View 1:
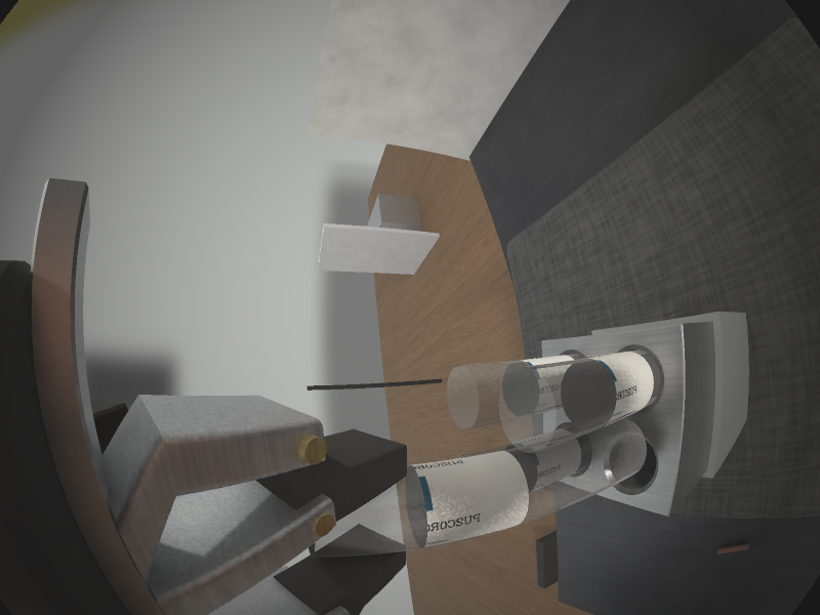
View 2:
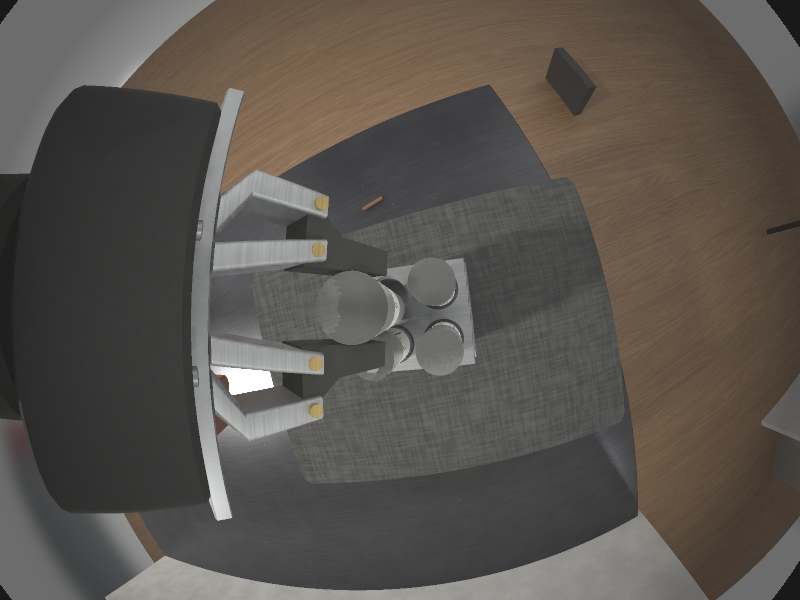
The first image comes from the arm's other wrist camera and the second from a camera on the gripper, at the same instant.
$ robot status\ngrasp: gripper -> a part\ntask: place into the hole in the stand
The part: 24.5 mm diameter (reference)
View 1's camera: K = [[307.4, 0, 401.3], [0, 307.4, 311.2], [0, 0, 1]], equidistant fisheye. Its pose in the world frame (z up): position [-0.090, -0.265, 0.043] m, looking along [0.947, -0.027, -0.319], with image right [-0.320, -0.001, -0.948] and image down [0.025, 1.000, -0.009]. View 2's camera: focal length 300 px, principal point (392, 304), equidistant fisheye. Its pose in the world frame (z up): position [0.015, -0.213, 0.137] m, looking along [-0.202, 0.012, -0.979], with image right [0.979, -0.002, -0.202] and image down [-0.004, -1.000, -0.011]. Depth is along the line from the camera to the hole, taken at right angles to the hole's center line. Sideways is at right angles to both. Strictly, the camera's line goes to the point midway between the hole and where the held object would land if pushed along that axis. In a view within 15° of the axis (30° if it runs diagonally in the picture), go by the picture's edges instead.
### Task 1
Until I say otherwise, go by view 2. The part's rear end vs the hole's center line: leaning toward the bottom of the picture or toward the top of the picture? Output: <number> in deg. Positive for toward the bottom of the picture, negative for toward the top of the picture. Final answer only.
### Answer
0
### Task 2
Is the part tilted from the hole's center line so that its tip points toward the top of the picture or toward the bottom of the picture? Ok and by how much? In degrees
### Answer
0°
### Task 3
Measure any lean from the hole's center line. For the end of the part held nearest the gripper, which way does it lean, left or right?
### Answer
right
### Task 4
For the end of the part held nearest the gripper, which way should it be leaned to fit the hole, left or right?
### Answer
left
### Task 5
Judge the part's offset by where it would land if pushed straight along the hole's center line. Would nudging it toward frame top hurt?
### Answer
No
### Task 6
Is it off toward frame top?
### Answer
No
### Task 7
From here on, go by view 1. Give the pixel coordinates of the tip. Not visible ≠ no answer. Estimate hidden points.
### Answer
(624, 447)
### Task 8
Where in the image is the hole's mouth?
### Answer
(629, 463)
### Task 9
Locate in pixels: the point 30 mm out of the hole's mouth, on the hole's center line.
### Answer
(588, 489)
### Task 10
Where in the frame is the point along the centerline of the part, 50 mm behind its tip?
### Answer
(525, 483)
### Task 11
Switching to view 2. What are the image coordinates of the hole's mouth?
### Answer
(388, 295)
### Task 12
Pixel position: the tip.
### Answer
(387, 308)
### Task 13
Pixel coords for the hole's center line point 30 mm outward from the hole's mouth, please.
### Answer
(378, 293)
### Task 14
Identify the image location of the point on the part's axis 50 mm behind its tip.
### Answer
(377, 308)
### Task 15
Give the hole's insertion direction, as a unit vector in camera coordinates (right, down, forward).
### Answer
[0.20, 0.01, 0.98]
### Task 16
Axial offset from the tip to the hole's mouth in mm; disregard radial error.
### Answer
7.4 mm
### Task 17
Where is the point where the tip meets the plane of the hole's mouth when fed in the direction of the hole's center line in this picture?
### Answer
(389, 308)
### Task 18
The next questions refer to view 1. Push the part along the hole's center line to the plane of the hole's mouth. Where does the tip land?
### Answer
(632, 442)
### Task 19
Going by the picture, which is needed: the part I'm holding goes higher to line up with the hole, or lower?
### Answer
lower
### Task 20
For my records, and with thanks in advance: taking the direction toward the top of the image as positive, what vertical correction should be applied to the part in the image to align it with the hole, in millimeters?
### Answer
-7.5 mm
